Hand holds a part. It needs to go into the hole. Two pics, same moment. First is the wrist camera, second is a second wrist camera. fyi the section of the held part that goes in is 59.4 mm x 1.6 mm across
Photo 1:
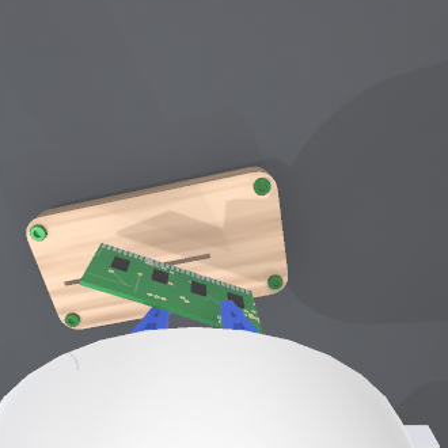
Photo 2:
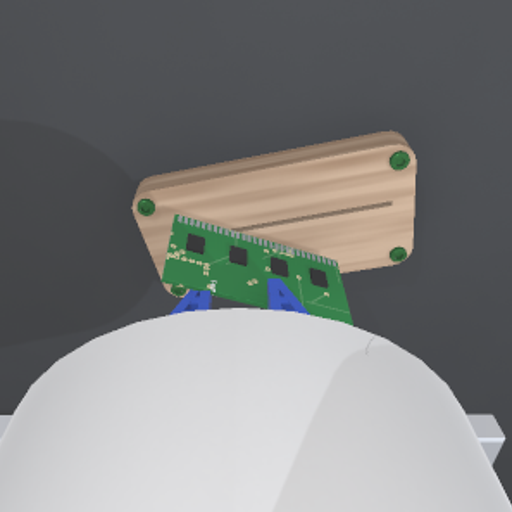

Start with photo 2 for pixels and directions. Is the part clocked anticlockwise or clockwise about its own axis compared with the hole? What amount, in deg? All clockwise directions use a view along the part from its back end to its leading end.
clockwise, 31 deg
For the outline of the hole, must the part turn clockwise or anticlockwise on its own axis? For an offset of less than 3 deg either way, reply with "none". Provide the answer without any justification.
anticlockwise
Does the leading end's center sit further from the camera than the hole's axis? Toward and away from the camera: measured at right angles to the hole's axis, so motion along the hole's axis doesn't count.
yes
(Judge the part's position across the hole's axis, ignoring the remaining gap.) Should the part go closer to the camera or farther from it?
Closer
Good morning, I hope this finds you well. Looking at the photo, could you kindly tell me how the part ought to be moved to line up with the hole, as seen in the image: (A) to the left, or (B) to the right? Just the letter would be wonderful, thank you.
B
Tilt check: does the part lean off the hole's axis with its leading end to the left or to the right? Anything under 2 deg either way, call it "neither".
neither
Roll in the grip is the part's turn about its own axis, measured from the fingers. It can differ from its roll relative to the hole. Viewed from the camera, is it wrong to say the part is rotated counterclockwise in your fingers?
Yes
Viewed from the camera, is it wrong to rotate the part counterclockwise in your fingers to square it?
No
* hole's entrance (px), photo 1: (136, 270)
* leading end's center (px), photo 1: (177, 269)
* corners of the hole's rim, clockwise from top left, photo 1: (65, 281), (208, 253), (209, 258), (66, 285)
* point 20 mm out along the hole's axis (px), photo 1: (129, 292)
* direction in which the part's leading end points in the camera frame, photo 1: [0.00, -0.45, 0.89]
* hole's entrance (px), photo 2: (305, 218)
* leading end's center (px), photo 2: (258, 239)
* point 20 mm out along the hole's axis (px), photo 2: (312, 253)
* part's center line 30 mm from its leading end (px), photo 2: (261, 300)
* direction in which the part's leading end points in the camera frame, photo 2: [0.00, -0.64, 0.77]
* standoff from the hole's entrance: 7.6 mm
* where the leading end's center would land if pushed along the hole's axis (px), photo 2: (257, 226)
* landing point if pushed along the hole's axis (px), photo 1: (178, 261)
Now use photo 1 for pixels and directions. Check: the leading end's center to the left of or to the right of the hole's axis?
right
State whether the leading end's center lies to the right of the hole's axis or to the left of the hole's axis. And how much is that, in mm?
right, 15.6 mm
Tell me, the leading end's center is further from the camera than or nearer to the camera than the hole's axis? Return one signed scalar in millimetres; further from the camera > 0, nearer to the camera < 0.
-7.3
